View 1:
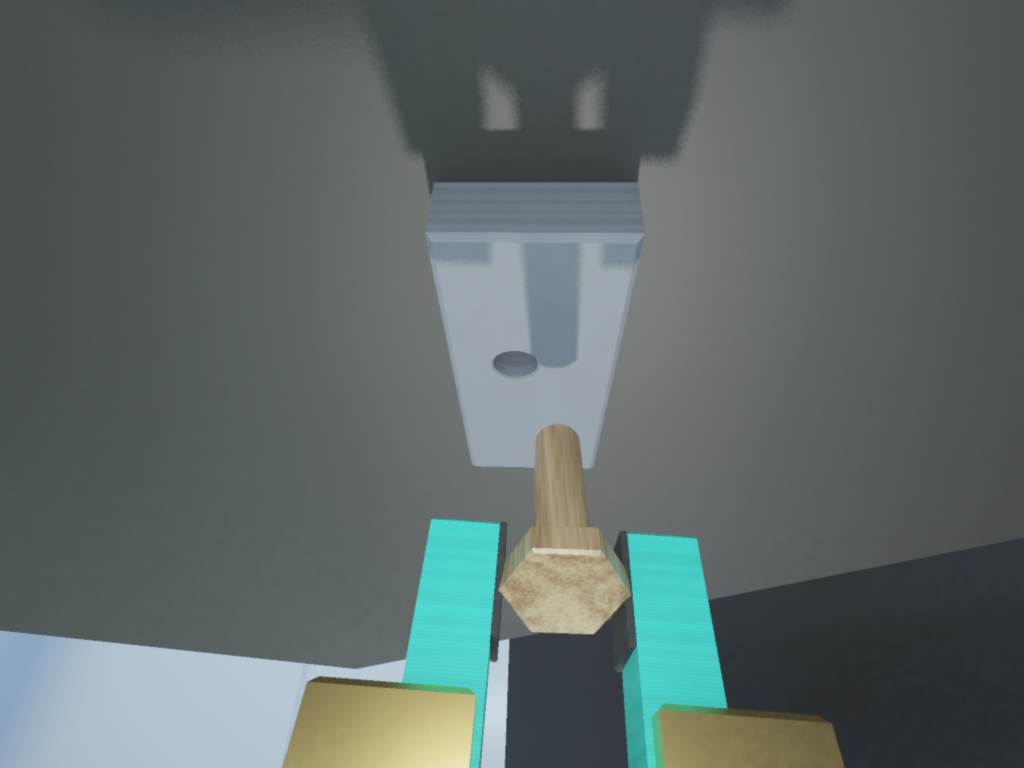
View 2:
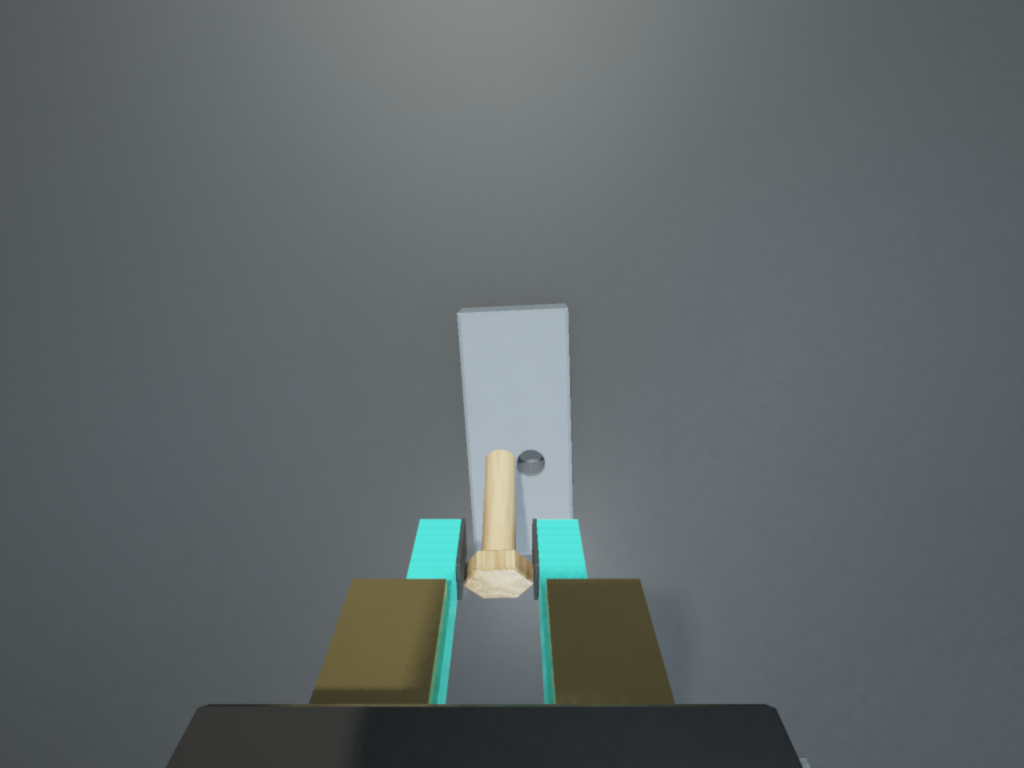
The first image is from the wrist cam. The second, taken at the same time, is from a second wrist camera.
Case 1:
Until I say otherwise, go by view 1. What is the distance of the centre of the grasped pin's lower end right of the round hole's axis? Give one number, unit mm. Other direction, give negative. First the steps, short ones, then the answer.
Tip at (557, 439), round hole at (515, 365)
Gap along the axis ≈ 13.1 mm
Pushed straight in, it lands at (556, 388)
Its miss has a component of 41.8 px right
Scale that way ≈ 4.56 px/mm
Offset = 41.8 / 4.56 = 9.2 mm
Final answer: 9.2
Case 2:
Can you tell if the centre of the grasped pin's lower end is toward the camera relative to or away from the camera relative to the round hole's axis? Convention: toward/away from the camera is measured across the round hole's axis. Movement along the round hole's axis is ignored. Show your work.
View 1: tip at (557, 439), round hole at (515, 365)
View 2: tip at (500, 455), round hole at (530, 463)
Let g be the gap along the axis, d the offset away from view 1's camera, and s the offset to the right in view 1
s ≈ 9.2 mm
In view 1 it looks 15.3 mm out along the axis: 0.82 g + 0.58 d - 0.03 s = 15.3
In view 2 it looks -2.4 mm out along the axis: 0.39 g - 0.92 d + 0.03 s = -2.4
Solving: g = 13.0 mm, d = 8.4 mm
Final answer: Away
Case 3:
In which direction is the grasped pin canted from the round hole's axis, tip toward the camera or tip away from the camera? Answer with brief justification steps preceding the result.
If it were straight, the grasped pin would be seen about 62° from end-on
It's seen about 32° from end-on
Its tail end leans 62 - 32 = 30° toward the camera, so its tip points away from the camera
Final answer: Away
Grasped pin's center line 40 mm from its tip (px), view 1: (564, 584)
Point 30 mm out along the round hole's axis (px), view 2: (530, 504)
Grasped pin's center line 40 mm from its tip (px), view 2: (498, 577)
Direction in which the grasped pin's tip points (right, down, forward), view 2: [0.00, -0.71, 0.71]
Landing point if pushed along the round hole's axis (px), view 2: (502, 440)
